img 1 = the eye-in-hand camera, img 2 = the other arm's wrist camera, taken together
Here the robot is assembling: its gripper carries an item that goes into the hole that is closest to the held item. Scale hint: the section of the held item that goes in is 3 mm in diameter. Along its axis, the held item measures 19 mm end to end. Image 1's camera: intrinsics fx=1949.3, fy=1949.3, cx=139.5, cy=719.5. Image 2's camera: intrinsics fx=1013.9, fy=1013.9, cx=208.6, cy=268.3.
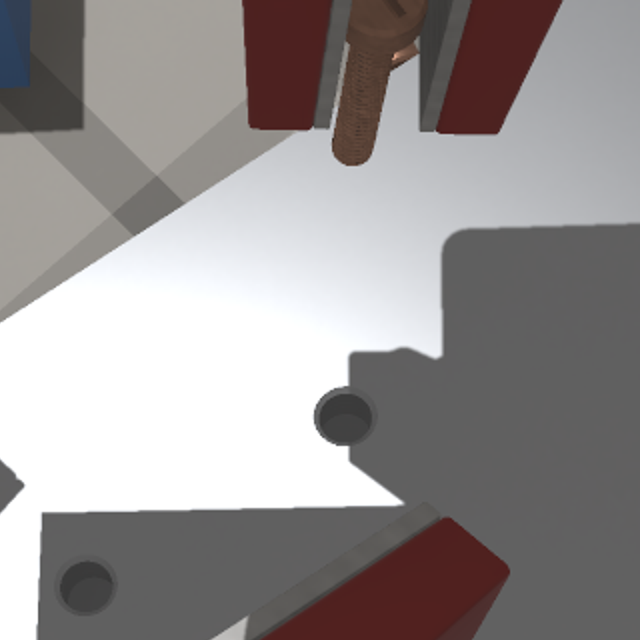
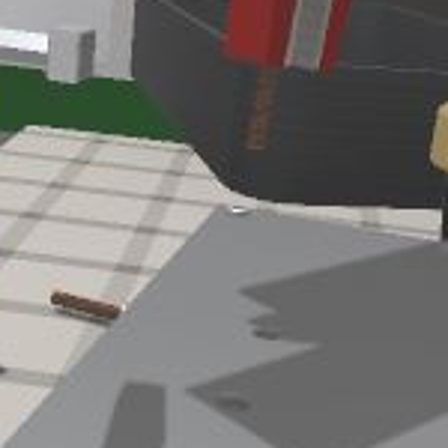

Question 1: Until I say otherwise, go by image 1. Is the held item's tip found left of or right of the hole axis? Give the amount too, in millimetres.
1 mm right

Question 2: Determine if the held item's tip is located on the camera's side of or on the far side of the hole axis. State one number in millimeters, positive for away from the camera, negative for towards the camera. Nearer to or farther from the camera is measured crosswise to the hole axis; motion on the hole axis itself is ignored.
8

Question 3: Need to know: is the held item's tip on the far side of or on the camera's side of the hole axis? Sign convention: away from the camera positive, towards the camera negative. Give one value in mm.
8

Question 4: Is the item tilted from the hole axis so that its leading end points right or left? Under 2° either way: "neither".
Left

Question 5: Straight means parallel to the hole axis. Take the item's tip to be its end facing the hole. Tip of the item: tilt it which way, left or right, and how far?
6° to the right

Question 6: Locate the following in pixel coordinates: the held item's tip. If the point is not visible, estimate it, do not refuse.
(352, 148)

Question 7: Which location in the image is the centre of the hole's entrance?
(345, 416)

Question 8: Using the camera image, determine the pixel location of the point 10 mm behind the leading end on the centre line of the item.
(367, 70)

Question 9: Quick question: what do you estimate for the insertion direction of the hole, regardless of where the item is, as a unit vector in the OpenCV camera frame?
[0.10, 0.22, 0.97]

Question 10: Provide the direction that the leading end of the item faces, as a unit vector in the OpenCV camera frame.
[0.00, 0.22, 0.97]

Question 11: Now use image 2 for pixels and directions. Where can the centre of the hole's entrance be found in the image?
(267, 333)

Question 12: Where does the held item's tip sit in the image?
(254, 147)

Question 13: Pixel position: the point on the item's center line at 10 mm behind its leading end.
(266, 85)

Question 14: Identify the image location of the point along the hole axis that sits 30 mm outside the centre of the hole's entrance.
(291, 155)

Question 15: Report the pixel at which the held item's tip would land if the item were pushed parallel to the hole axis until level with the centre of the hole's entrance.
(234, 314)

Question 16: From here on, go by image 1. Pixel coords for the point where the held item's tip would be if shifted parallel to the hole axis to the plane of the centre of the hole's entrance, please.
(351, 322)
